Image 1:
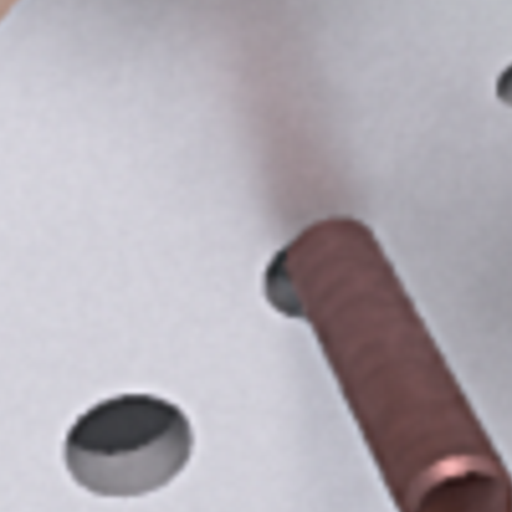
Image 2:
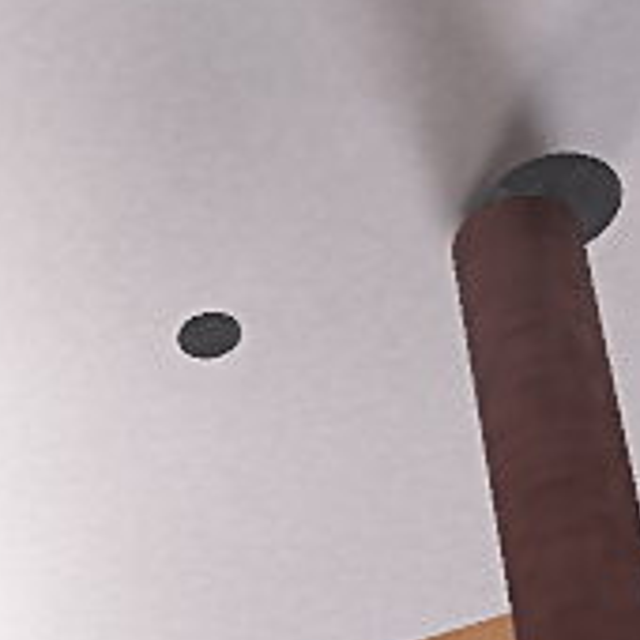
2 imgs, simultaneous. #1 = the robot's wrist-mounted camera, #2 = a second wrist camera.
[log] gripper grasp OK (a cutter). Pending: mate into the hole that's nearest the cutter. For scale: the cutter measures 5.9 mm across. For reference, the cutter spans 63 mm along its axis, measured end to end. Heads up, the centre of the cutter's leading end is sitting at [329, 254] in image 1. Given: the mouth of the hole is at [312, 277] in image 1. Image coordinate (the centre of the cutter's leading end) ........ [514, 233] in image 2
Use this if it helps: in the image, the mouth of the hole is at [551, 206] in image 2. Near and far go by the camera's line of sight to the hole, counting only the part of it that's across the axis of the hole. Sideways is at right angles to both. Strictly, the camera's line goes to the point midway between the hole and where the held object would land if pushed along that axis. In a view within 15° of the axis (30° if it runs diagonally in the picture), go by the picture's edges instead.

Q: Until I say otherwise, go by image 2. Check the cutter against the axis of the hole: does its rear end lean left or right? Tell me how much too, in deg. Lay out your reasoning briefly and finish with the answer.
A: Leading end at [514, 233]
20 mm back along its center line: [574, 554]
If it were straight, that would be at [589, 541]
The difference has a component of 17.9 px left
At about 24.76 px/mm, that's 17.9 / 24.76 = 0.7 mm
Its rear end leans asin(0.7 / 20) = 2° that way, so its leading end points right
Final answer: 2° left
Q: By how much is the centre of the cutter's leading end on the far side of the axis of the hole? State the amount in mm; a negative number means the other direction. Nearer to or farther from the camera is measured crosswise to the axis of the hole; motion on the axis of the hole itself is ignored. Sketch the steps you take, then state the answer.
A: Image 2: leading end at [514, 233], hole at [551, 206]
Image 1: leading end at [329, 254], hole at [312, 277]
Let g be the gap along the axis, d the offset away from image 2's camera, and s the offset to the right in image 2
s ≈ -1.9 mm
In image 2 it looks 0.7 mm out along the axis: 0.67 g + 0.74 d + 0.01 s = 0.7
In image 1 it looks -0.9 mm out along the axis: 0.57 g - 0.78 d + 0.26 s = -0.9
Solving: g = 0.3 mm, d = 0.7 mm
Final answer: +0.7
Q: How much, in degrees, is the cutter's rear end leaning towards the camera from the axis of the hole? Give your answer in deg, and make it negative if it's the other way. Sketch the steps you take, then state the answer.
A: Leading end at [514, 233]
20 mm back along its center line: [574, 554]
If it were straight, that would be at [589, 541]
The difference has a component of 9.1 px farther from the camera
At about 14.98 px/mm, that's 9.1 / 14.98 = 0.6 mm
Its rear end leans asin(0.6 / 20) = 2° that way, so its leading end points closer to the camera
Final answer: -2
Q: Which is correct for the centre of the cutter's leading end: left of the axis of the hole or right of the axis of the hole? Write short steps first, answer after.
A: Leading end at [514, 233], hole at [551, 206]
Gap along the axis ≈ 0.3 mm
Pushed straight in, it lands at [513, 229]
Its miss has a component of 41.9 px left
Scale that way ≈ 22.47 px/mm
Offset = 41.9 / 22.47 = 1.9 mm
Final answer: Left
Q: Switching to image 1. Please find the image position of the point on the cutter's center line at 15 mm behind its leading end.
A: [393, 377]
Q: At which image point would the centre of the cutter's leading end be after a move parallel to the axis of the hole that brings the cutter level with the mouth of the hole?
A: [328, 252]
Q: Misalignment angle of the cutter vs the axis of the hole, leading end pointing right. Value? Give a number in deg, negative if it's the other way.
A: -1
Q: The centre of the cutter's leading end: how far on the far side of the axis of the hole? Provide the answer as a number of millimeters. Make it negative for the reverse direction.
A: -1.3
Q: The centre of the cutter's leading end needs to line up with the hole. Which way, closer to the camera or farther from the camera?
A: Farther
